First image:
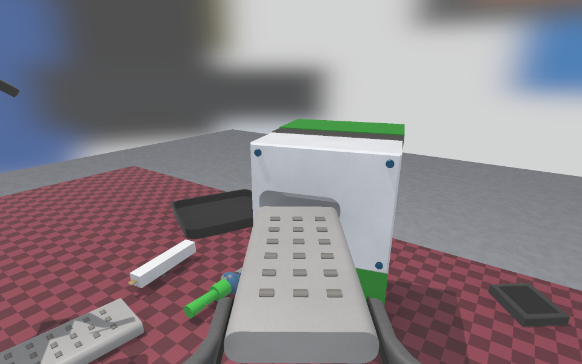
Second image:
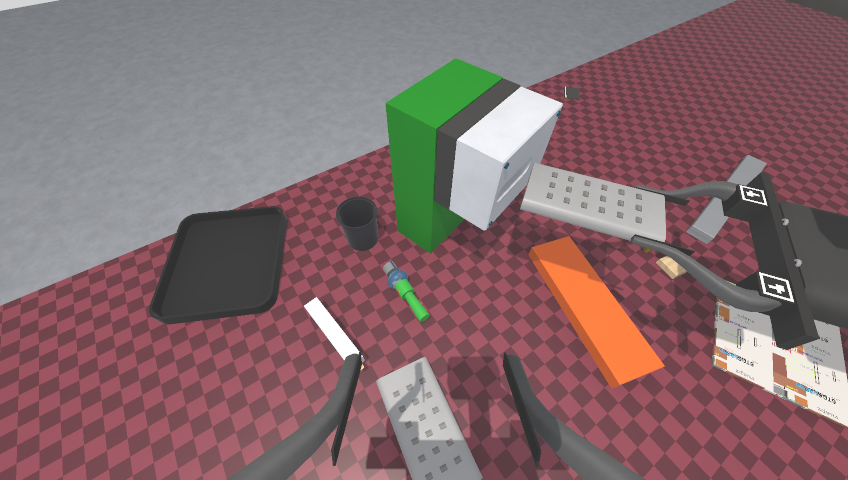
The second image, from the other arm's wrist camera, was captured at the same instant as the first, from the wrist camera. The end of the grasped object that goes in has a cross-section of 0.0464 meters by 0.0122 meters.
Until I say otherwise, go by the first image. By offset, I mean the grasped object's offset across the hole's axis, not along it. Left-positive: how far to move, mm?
2.3 mm
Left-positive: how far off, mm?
-2.3 mm
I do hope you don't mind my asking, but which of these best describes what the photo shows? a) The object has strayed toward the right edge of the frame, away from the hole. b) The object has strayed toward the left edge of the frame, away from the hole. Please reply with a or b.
a
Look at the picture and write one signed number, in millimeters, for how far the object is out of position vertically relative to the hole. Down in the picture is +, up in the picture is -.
+1.4 mm
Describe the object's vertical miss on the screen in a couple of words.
Too far down
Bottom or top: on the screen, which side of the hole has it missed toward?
bottom
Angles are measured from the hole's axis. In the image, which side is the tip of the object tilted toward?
Left
